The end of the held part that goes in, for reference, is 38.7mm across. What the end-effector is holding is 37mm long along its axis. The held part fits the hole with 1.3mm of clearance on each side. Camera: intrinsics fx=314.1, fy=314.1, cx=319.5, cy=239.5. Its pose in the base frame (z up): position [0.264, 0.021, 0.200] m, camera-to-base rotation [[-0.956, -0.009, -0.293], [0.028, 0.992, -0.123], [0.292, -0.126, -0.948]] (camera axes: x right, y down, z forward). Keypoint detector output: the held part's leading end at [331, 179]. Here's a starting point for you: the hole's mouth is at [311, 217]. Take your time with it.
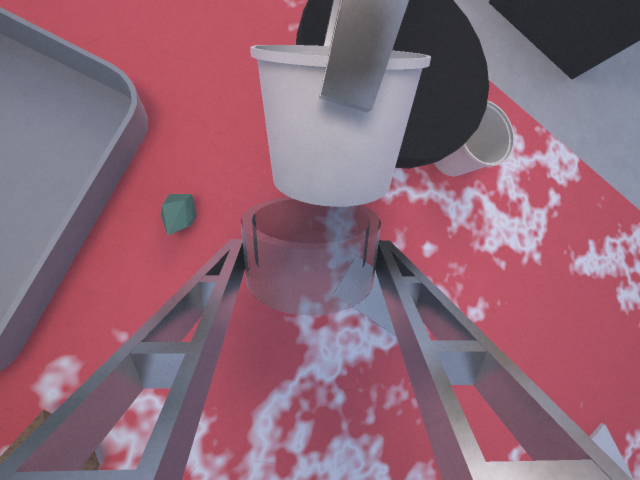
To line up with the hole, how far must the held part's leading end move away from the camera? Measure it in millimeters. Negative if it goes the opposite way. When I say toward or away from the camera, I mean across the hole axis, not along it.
-0.4

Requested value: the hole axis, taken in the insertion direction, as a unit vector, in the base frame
[-0.11, 0.84, -0.54]

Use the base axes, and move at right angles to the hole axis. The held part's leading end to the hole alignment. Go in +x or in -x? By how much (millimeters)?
+x, 6.3 mm

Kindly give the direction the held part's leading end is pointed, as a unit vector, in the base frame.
[-0.13, 0.75, -0.65]

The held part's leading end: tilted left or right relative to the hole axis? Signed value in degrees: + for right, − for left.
-1

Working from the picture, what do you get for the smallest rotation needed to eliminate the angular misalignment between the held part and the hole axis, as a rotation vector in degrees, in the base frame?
[8, 0, -1]

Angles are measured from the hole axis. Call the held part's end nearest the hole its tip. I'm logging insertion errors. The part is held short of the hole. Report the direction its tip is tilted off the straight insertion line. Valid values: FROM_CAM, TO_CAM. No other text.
FROM_CAM

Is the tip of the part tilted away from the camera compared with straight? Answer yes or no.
yes

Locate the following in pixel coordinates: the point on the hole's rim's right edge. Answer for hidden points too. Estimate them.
[369, 219]

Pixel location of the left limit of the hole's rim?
[253, 215]

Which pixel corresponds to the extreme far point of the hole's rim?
[313, 198]

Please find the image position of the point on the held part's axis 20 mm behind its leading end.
[335, 117]

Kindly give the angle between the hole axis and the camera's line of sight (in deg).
68°

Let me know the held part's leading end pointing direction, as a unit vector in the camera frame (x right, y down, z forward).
[-0.04, 0.83, 0.56]

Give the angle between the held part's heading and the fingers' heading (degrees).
23°

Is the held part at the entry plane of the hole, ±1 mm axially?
no

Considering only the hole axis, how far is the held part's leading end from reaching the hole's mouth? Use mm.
13.7 mm

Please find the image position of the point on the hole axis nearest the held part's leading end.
[312, 179]

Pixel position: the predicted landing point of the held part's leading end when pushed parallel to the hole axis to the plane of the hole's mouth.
[329, 217]
